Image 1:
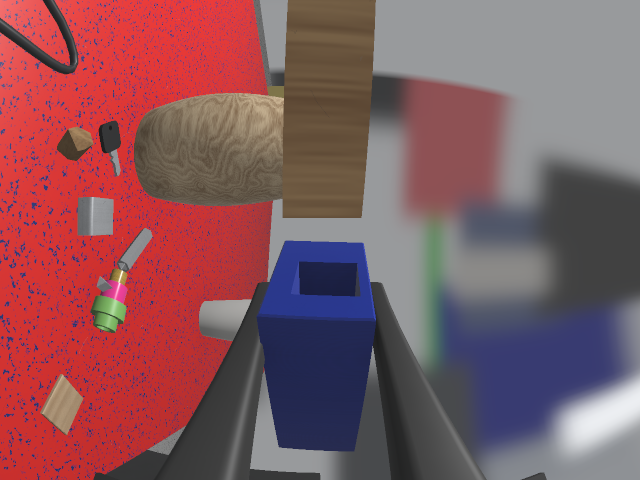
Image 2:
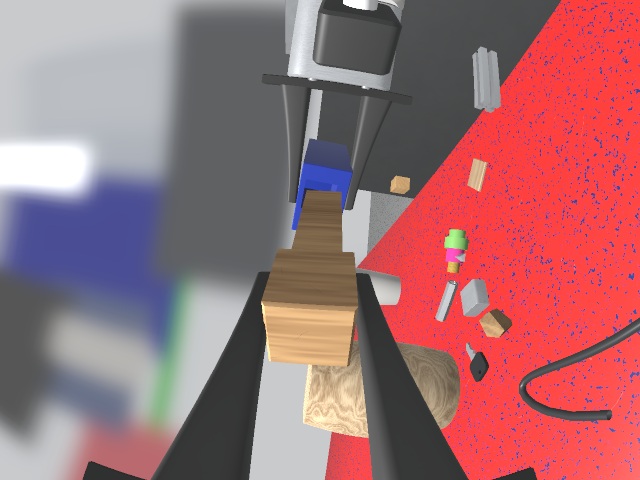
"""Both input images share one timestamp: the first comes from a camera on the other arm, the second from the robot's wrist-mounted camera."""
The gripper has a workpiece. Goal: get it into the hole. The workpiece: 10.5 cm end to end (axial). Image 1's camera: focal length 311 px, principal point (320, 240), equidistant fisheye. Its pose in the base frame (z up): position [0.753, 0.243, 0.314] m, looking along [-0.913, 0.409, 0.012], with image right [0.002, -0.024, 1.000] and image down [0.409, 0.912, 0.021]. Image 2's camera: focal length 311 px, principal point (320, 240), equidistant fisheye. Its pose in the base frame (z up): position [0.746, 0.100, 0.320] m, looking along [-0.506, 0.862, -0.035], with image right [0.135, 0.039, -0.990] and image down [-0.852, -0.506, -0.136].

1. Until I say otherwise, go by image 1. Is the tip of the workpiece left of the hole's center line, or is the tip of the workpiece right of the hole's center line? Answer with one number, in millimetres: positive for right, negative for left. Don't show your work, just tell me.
-2.8

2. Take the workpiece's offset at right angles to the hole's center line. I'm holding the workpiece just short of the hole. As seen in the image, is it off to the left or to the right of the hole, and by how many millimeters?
To the left, 2.8 mm

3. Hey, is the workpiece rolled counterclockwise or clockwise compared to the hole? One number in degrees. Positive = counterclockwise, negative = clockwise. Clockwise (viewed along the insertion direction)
10

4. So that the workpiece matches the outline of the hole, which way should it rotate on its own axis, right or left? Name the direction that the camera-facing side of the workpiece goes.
Left

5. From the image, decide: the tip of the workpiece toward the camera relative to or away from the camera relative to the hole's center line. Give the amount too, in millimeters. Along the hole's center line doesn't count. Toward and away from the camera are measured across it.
5.1 mm toward

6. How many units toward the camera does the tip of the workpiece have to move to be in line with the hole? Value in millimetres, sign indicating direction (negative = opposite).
-5.1

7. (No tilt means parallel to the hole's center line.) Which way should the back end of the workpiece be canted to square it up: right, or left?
It should be canted left.

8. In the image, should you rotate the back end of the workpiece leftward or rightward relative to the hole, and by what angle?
Leftward, 2°

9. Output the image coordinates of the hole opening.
(326, 277)

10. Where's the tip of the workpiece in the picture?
(318, 205)

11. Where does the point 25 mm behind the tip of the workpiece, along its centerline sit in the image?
(322, 116)

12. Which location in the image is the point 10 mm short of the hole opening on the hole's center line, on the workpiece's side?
(327, 250)

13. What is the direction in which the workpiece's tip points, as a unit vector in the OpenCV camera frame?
[-0.04, 0.91, 0.42]

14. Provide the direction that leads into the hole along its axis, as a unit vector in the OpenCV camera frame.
[-0.01, 0.91, 0.41]

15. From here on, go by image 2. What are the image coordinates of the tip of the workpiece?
(323, 206)

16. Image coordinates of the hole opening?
(318, 196)

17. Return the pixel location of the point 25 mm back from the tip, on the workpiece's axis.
(321, 225)

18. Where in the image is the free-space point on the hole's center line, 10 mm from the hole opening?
(318, 202)

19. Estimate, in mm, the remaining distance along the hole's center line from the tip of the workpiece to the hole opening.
26.8 mm

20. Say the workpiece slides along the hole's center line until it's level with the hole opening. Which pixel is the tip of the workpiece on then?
(323, 190)

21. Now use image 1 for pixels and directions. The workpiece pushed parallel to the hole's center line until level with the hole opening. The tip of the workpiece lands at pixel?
(318, 285)

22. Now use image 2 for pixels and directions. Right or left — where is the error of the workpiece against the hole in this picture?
Right

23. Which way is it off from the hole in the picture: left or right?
Right
